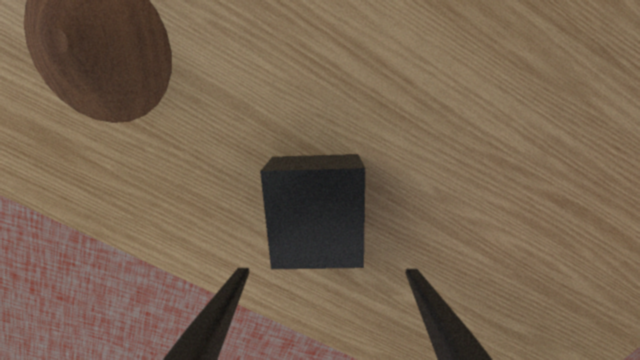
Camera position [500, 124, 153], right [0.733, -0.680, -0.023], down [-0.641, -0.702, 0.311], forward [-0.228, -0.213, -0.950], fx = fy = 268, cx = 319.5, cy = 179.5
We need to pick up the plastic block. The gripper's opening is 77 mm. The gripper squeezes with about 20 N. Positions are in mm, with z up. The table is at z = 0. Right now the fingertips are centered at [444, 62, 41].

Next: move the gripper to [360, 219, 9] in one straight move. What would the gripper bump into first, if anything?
The plastic block

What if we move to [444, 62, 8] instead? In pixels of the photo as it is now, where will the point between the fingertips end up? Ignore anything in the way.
[326, 236]
